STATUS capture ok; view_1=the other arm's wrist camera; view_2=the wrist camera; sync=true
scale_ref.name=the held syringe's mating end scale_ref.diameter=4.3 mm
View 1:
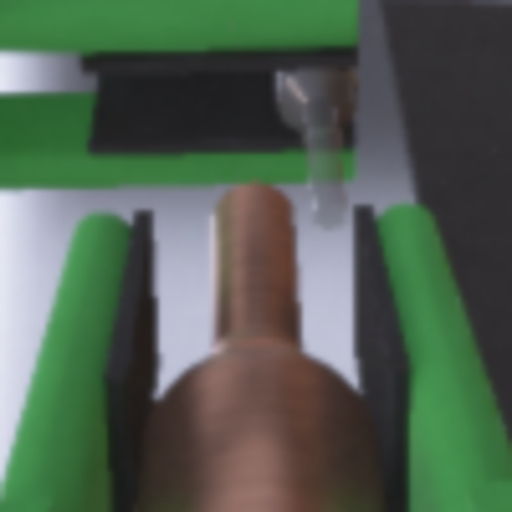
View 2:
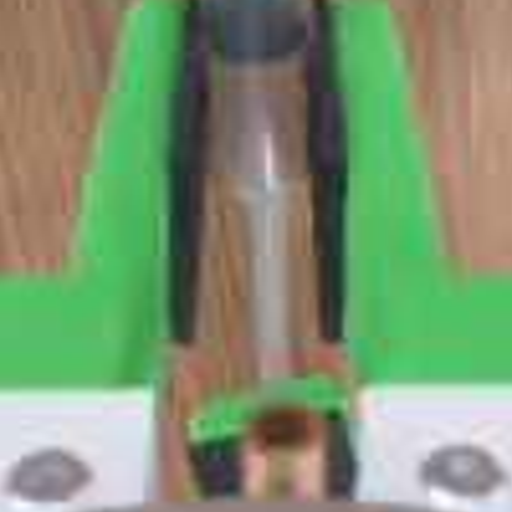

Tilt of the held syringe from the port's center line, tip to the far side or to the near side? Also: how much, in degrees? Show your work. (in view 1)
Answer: Tip at [330, 217]
20 mm back along its center line: [320, 119]
If it were straight, that would be at [320, 116]
The difference has a component of 3.1 px to the far side
At about 7.09 px/mm, that's 3.1 / 7.09 = 0.4 mm
Its tail end leans asin(0.4 / 20) = 1° that way, so its tip points to the near side
Final answer: 1° to the near side
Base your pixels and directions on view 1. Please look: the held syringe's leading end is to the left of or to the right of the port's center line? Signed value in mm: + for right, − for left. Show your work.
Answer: Tip at [330, 217], port at [254, 216]
Gap along the axis ≈ 0.2 mm
Pushed straight in, it lands at [330, 218]
Its miss has a component of 76.0 px right
Scale that way ≈ 9.41 px/mm
Offset = 76.0 / 9.41 = 8.1 mm
Final answer: 8.1
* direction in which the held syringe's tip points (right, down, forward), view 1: [0.04, 0.48, -0.88]
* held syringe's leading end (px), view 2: [274, 374]
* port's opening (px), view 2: [281, 428]
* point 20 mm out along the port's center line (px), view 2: [275, 251]
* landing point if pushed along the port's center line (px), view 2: [275, 375]
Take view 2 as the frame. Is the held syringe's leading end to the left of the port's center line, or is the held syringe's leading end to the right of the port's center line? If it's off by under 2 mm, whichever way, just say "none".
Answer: none
